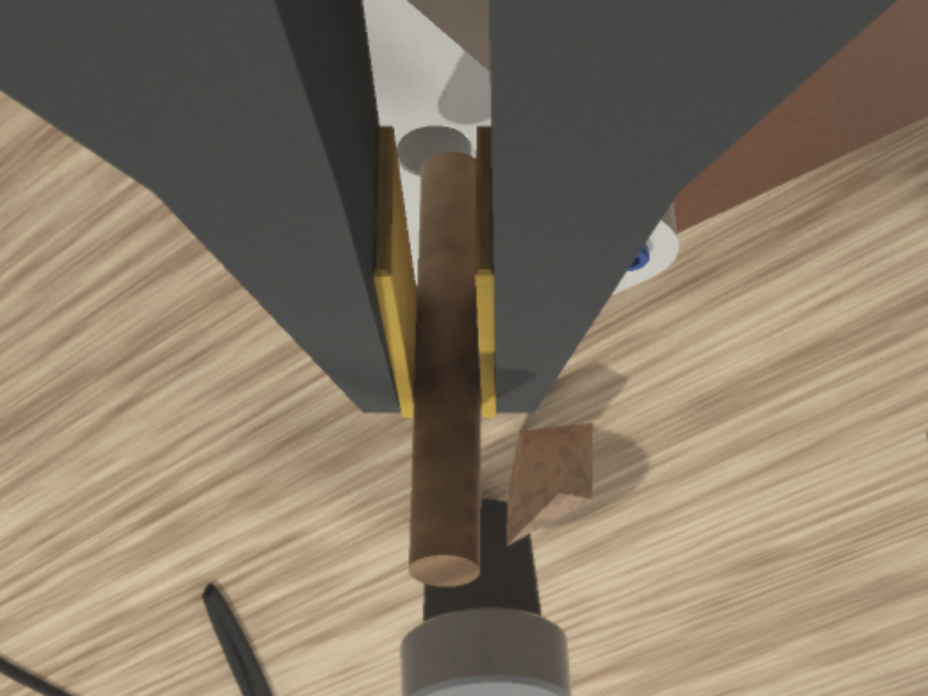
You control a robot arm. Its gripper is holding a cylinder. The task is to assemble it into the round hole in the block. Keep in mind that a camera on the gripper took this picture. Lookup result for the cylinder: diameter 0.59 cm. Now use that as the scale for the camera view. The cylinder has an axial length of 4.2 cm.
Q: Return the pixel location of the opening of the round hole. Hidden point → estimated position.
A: (434, 152)
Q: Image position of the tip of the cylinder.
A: (451, 171)
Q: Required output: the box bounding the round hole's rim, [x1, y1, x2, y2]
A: [396, 127, 471, 176]
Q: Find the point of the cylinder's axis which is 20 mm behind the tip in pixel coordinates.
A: (448, 349)
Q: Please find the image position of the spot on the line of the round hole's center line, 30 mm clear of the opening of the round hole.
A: (445, 417)
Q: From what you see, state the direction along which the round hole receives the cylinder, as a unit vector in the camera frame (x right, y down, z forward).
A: [-0.04, -0.86, 0.51]
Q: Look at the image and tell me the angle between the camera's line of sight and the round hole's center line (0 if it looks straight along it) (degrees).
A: 50
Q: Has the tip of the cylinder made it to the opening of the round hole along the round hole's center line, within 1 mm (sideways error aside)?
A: No
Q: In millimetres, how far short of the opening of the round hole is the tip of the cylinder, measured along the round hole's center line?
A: 5 mm
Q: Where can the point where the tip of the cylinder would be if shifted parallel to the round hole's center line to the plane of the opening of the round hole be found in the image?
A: (450, 132)
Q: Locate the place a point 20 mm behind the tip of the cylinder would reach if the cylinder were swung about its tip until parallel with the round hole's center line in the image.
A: (460, 348)
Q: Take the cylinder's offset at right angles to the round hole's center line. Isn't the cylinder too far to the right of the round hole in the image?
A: Yes
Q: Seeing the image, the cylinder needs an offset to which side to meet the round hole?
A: The left
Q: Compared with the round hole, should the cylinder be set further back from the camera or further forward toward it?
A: Further back
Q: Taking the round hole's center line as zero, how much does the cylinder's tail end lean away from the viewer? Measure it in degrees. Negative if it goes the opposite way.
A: 0
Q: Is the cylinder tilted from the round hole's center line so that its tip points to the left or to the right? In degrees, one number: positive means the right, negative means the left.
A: 3
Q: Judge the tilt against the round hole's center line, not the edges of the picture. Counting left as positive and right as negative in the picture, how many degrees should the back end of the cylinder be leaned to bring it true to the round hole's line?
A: -3°
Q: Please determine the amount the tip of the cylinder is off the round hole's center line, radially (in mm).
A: 3
